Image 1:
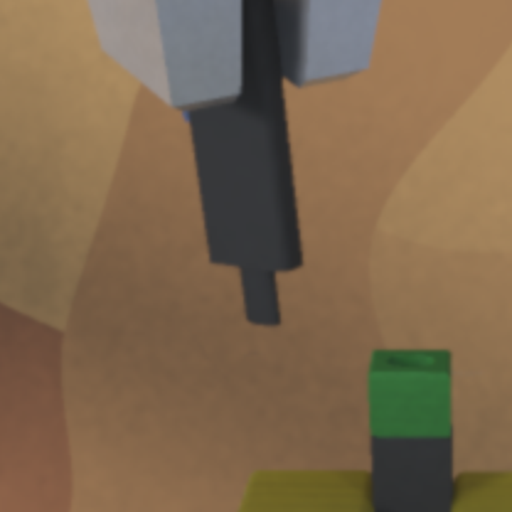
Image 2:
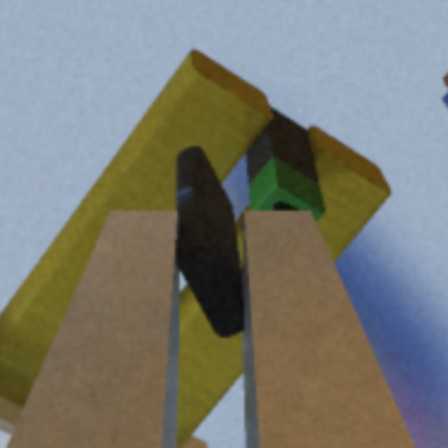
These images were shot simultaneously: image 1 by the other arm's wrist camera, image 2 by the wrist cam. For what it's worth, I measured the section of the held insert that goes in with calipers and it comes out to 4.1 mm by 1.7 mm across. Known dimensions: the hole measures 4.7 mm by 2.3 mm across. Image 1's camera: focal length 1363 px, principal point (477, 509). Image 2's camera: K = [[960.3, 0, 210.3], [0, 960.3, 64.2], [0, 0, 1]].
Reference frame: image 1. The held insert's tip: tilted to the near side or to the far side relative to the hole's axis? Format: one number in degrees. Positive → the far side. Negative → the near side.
-7
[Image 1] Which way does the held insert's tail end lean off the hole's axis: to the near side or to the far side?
far side
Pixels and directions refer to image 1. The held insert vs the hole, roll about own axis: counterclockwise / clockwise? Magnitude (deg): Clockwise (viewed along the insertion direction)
29° clockwise
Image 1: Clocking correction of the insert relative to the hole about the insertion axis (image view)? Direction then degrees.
CCW 29 deg
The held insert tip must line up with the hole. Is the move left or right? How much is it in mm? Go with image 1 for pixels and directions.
14 mm right
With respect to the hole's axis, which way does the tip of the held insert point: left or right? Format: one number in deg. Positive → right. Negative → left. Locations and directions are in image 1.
2
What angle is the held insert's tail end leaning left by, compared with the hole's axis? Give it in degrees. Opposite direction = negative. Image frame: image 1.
2
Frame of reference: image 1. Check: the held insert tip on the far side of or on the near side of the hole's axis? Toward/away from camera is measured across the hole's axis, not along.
far side
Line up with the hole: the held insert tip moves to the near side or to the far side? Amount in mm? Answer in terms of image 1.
3 mm to the near side
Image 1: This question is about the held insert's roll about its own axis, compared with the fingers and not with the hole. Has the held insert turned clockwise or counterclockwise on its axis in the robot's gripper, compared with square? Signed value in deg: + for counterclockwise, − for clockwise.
26
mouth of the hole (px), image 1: (410, 360)
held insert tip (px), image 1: (263, 322)
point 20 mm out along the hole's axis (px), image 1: (404, 161)
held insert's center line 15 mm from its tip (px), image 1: (243, 167)
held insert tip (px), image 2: (203, 164)
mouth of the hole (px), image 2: (288, 212)
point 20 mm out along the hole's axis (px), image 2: (305, 310)
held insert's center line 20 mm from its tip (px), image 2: (209, 238)
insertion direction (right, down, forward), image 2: [-0.01, -0.40, 0.92]
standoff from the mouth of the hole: 3 mm
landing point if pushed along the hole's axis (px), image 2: (203, 151)
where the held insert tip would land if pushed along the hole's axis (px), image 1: (266, 354)
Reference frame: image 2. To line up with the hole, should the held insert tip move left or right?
right
